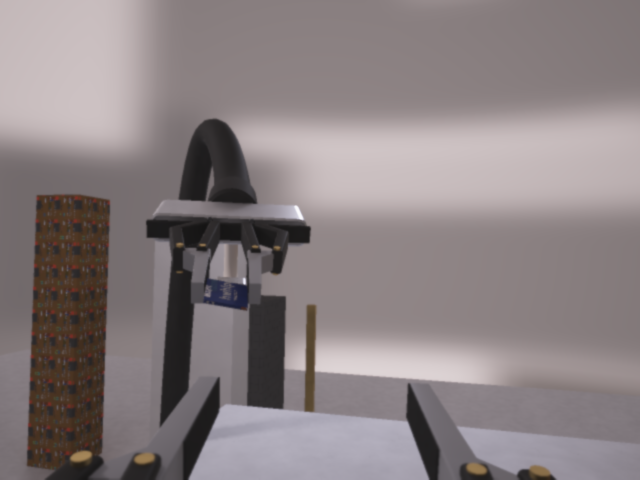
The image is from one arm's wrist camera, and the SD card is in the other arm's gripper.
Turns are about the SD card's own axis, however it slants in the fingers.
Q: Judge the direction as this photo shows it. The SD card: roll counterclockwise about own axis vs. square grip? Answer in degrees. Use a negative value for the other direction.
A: -10
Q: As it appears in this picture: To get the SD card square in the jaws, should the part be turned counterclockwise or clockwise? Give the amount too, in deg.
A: Counterclockwise, 10 degrees
